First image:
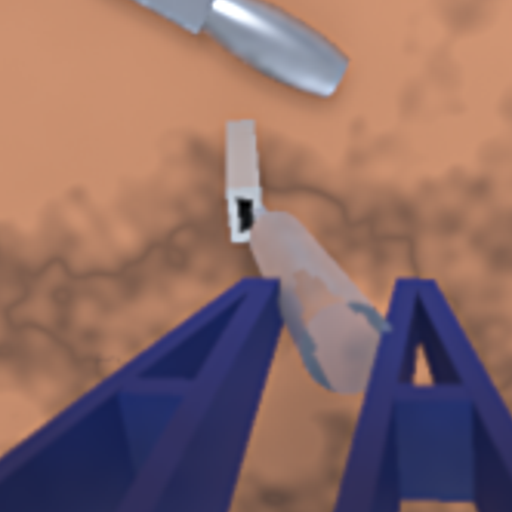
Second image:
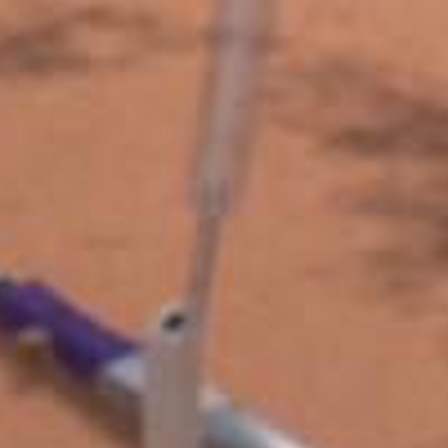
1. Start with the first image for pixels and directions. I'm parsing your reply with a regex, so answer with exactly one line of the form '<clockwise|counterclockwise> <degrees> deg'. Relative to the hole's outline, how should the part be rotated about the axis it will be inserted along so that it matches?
clockwise 25 deg
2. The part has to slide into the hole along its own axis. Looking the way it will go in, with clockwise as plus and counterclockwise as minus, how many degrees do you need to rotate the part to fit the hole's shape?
+25°
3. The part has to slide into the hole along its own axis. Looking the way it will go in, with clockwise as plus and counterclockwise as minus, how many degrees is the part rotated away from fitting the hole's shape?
-25°
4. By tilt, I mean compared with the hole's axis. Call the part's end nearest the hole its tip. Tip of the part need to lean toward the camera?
Yes
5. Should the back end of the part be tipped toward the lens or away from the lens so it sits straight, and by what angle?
Away from the lens, 12°
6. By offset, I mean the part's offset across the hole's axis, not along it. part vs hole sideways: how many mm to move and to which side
2.9 mm, left
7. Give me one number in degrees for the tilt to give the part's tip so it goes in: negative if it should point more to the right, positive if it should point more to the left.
-5°
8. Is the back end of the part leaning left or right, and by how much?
Right, 5°
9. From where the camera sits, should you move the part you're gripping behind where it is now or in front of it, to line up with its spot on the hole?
In front
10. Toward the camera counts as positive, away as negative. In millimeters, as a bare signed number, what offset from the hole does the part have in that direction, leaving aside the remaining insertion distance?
-0.8
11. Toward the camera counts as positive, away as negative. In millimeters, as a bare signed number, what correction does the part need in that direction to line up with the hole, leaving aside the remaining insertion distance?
0.8
